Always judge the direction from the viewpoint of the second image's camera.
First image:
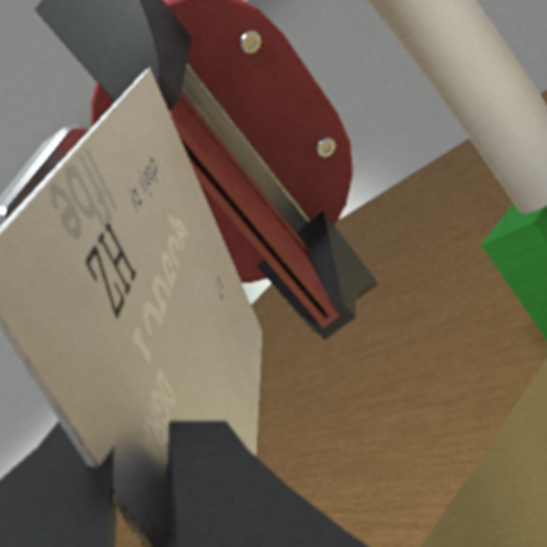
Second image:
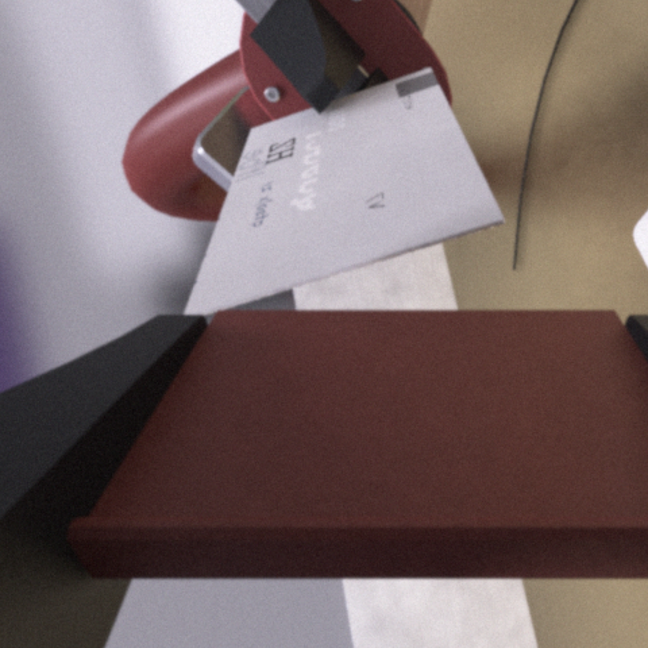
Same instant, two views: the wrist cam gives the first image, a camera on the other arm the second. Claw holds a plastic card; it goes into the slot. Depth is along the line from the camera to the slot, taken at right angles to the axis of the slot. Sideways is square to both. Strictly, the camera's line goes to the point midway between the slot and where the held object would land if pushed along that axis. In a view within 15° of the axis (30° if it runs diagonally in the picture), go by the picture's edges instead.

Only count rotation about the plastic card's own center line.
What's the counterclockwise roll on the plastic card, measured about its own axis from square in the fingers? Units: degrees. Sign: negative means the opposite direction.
-27.5
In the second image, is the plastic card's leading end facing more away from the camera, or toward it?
toward
